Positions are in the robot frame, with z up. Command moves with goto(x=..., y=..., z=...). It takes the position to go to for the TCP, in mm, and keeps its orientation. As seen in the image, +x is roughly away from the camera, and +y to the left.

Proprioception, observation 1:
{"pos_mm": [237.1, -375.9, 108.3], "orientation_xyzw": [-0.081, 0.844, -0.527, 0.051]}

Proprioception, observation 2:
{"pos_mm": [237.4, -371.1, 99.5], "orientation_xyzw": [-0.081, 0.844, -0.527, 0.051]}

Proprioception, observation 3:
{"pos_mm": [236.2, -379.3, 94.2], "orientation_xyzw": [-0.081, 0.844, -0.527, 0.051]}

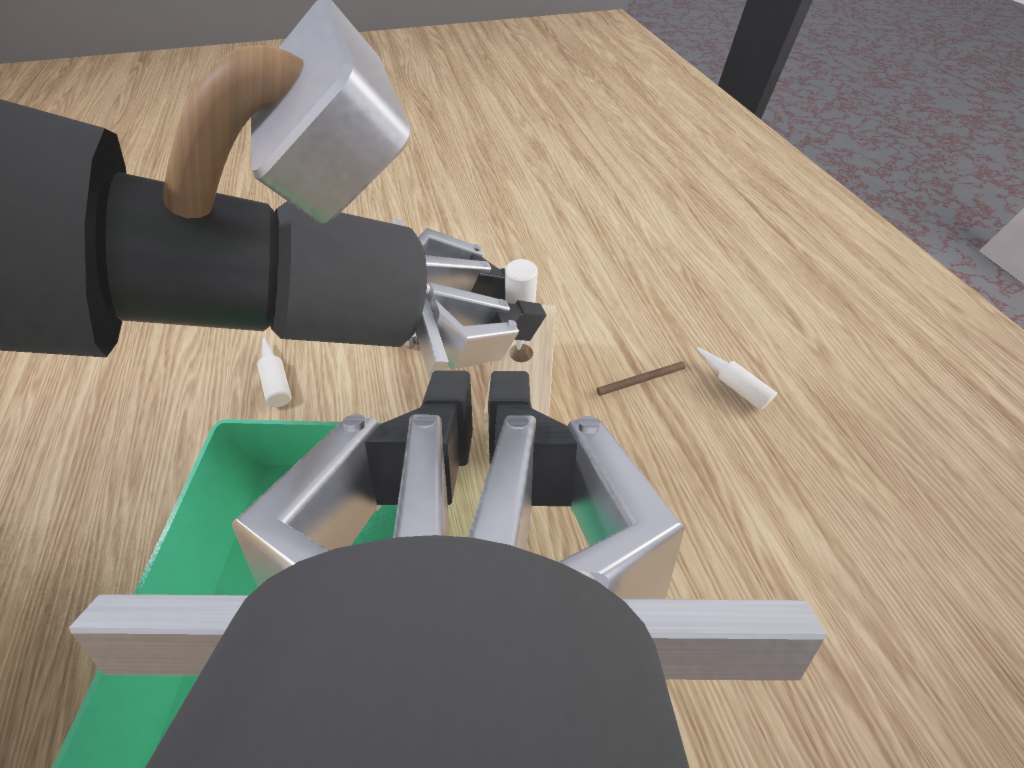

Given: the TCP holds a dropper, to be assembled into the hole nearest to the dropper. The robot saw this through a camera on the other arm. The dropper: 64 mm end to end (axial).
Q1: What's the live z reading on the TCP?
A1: 94.2 mm
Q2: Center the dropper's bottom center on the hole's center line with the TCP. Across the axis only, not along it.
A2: goto(x=236.5, y=-381.0, z=94.2)
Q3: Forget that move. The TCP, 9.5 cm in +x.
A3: goto(x=331.2, y=-379.3, z=94.2)
